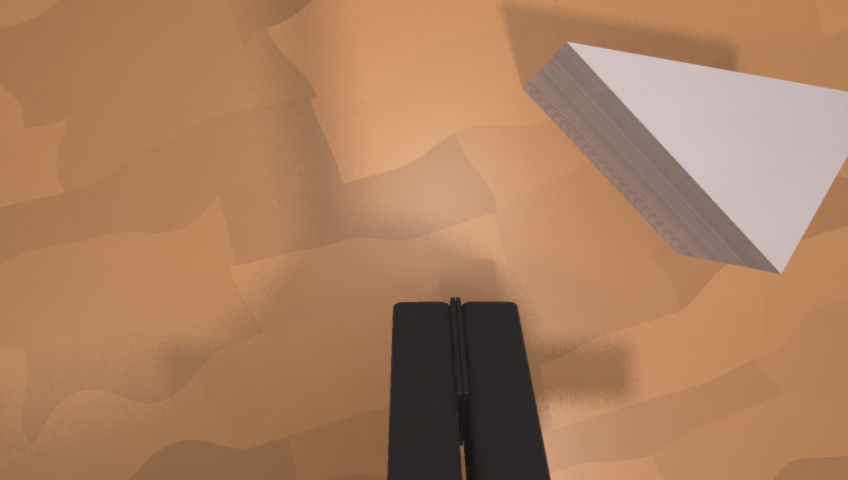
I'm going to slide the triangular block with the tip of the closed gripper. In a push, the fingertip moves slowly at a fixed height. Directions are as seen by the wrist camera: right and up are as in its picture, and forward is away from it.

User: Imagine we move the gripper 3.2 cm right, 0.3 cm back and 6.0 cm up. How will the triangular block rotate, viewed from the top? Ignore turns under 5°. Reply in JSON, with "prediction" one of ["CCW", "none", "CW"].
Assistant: {"prediction": "CW"}

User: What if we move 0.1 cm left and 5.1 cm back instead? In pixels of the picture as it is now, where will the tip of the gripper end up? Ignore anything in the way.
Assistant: (466, 377)

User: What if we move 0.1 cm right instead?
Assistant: (458, 325)
